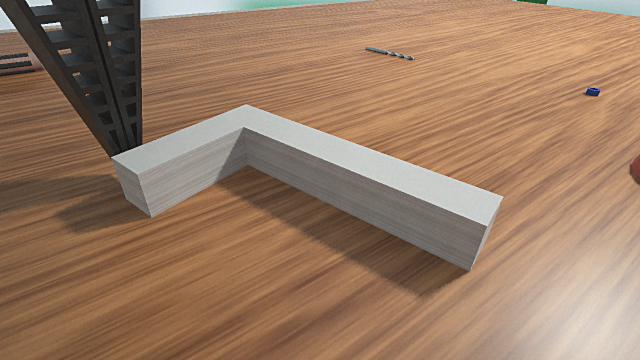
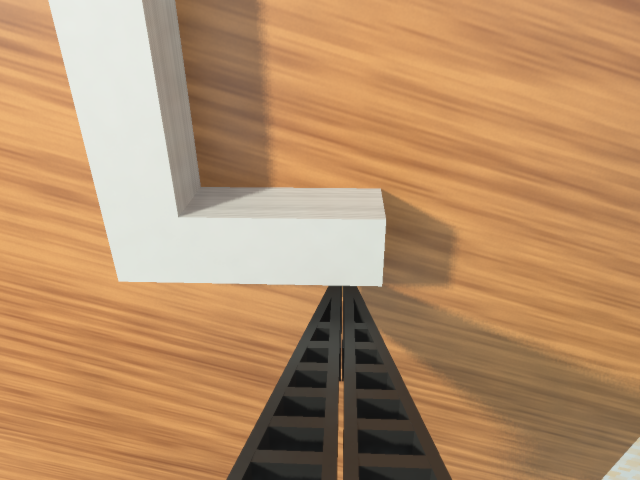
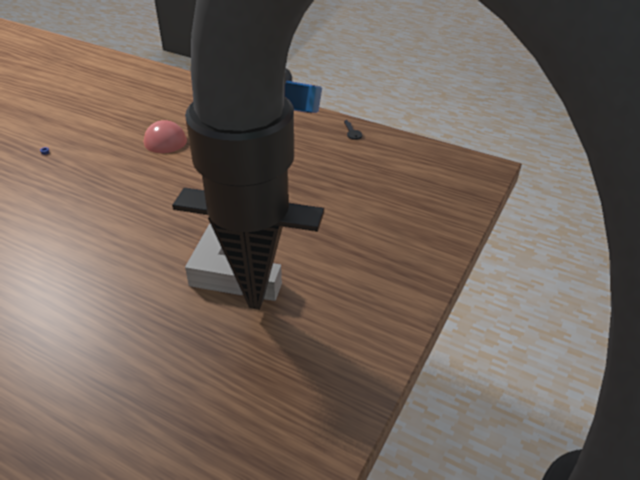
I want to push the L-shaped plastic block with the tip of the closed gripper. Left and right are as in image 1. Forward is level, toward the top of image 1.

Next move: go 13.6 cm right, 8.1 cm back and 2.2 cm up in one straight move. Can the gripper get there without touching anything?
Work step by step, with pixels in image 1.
Path of the gripper's tip: (127, 161) to (420, 239)
Height above the table: 1.1 cm to 3.3 cm
After 0.9 cm, a finger hits the L-shaped plastic block at (145, 144).
Answer: No.
